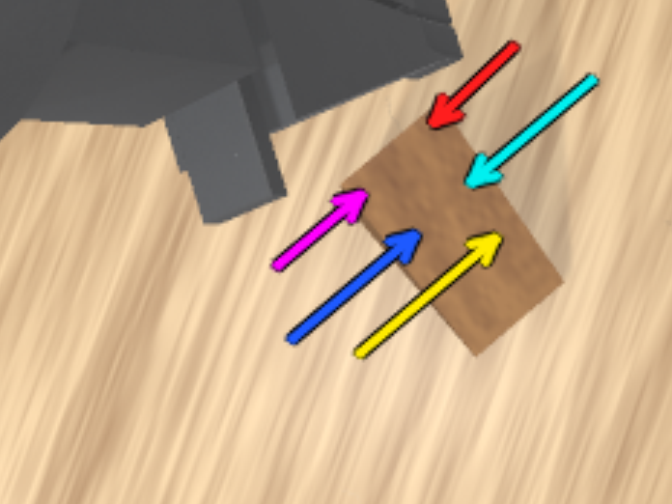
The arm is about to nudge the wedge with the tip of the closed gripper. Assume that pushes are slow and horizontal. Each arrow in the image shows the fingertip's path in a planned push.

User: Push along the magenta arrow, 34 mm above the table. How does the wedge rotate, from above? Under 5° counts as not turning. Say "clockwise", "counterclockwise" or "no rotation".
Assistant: clockwise
